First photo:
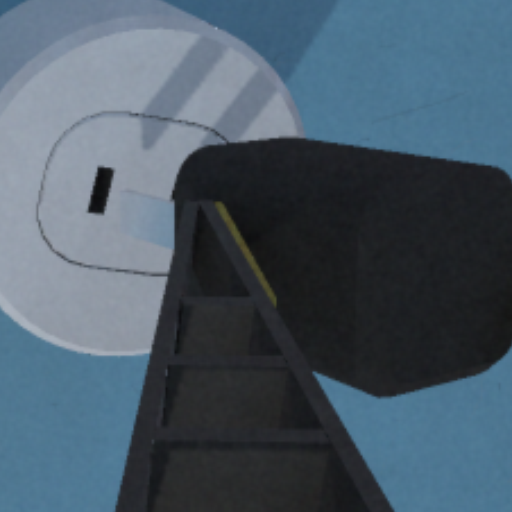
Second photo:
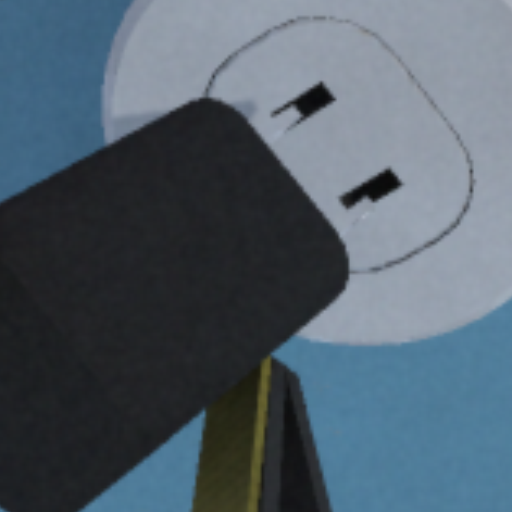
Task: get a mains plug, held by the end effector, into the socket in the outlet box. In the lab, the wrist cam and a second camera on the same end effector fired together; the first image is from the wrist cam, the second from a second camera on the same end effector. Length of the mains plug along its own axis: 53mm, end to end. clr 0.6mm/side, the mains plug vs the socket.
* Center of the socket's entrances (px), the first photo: x=139, y=196
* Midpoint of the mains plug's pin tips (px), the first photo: x=158, y=205
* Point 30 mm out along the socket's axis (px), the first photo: x=212, y=272
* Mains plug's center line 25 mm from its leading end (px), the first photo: x=275, y=237
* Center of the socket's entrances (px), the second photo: x=336, y=149
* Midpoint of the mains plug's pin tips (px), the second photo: x=318, y=170
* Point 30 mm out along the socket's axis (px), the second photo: x=281, y=292
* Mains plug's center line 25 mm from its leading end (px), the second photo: x=190, y=257
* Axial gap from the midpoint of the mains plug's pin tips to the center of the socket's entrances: 5.7 mm
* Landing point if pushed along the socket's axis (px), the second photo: x=328, y=146
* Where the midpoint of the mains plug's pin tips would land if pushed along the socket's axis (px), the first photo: x=146, y=193

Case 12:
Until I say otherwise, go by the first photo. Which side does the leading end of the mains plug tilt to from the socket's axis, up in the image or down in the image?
Down

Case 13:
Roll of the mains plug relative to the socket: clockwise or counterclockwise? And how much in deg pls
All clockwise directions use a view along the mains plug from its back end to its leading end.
10° counterclockwise

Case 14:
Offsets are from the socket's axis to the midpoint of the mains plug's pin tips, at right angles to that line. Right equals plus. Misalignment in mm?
1.0 mm

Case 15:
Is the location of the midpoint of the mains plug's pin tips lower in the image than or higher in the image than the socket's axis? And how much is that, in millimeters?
0.4 mm higher

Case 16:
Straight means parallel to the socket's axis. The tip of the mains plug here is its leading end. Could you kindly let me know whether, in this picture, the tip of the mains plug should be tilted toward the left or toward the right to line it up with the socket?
The tip should be tilted toward the right.

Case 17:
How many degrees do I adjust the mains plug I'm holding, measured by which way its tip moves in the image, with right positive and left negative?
17°

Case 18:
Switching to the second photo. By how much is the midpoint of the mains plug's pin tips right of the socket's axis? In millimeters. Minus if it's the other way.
-1.0
